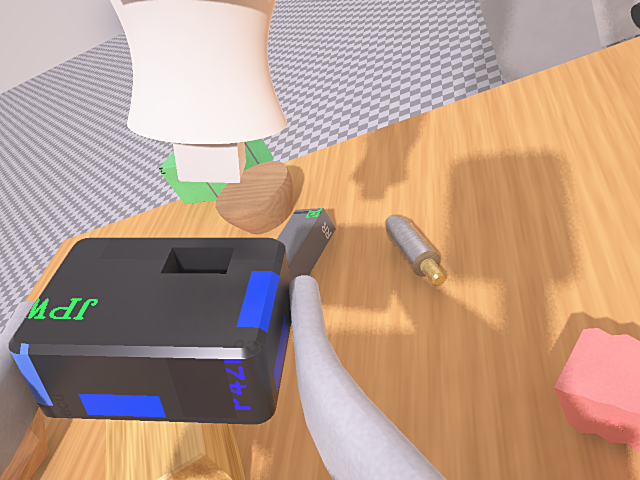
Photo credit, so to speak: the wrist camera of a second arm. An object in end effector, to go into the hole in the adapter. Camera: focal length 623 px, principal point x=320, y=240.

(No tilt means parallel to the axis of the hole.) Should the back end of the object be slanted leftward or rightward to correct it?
It should be slanted leftward.
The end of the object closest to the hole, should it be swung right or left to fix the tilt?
It should be swung right.
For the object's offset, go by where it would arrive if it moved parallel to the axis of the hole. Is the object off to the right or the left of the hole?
It's off to the right.
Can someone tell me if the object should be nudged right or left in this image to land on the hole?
It should be nudged left.
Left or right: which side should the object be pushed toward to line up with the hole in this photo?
left
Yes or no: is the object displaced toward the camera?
No
